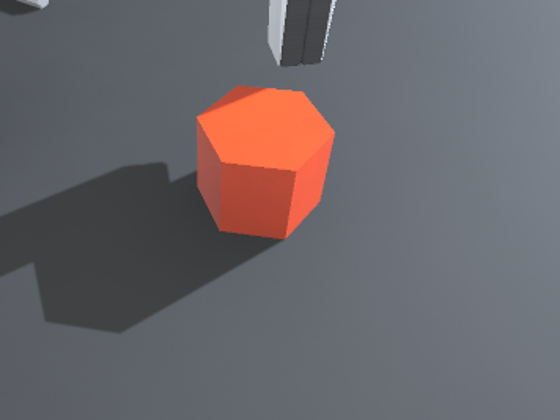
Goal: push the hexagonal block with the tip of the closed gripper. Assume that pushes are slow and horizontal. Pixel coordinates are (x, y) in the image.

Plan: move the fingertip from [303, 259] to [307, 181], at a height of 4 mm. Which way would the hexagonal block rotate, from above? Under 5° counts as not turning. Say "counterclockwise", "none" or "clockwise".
counterclockwise
